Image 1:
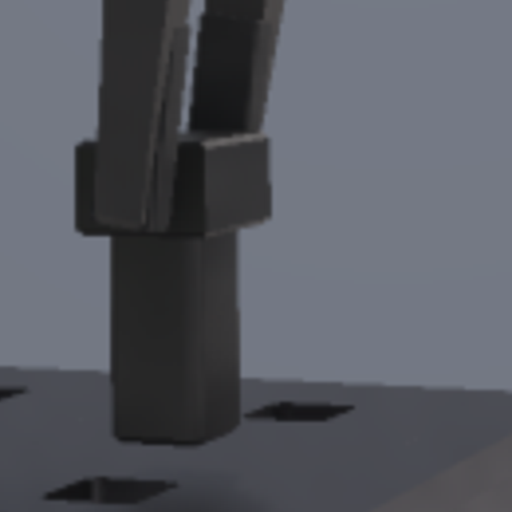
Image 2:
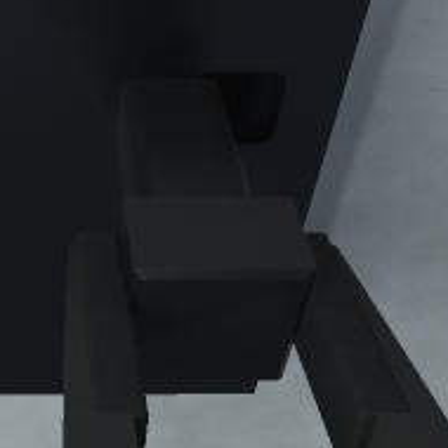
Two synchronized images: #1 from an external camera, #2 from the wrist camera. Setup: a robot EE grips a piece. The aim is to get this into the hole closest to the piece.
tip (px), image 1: x=176, y=436
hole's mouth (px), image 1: x=110, y=490
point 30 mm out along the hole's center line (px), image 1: x=109, y=299
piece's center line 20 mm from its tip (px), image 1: x=175, y=312
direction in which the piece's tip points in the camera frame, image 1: [0.02, 0.99, -0.13]
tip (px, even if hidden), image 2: x=165, y=111
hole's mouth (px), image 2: x=234, y=109
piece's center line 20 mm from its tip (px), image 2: x=181, y=187
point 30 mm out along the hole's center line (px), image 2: x=271, y=223
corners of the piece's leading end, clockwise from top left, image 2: x=127, y=78, x=211, y=78, x=200, y=142, x=121, y=142
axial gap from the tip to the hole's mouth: 6.0 mm
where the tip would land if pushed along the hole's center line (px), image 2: x=160, y=91
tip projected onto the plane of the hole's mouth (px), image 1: x=177, y=473

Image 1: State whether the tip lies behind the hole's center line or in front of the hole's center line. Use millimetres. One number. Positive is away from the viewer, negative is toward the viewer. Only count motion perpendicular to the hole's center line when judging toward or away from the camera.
10.9

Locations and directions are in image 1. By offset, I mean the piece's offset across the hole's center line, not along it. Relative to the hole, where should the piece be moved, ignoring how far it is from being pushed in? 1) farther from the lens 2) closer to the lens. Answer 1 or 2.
2

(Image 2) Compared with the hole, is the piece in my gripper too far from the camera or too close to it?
It's too close to the camera.

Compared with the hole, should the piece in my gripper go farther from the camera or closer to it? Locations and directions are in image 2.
It should go farther from the camera.

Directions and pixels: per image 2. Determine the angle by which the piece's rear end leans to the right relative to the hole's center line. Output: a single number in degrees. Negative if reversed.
0
